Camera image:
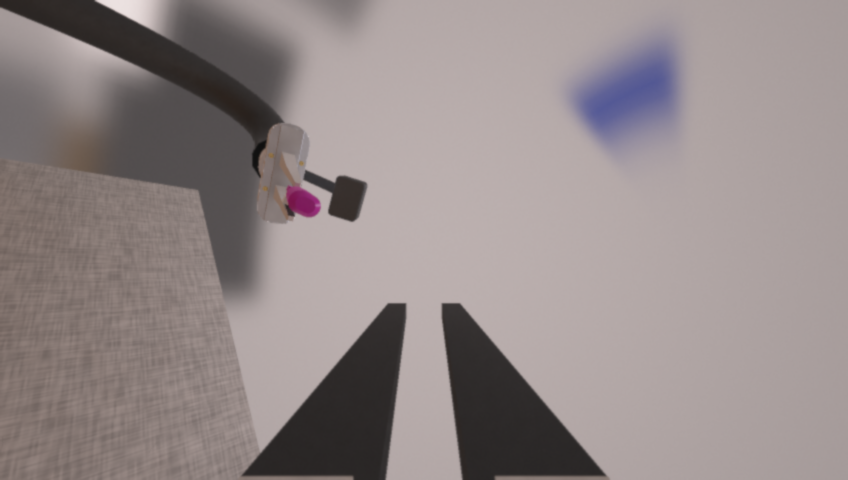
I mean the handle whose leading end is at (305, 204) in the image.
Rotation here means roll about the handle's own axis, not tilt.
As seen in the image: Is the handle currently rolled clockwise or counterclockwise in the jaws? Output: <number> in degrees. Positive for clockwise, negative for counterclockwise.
14.9
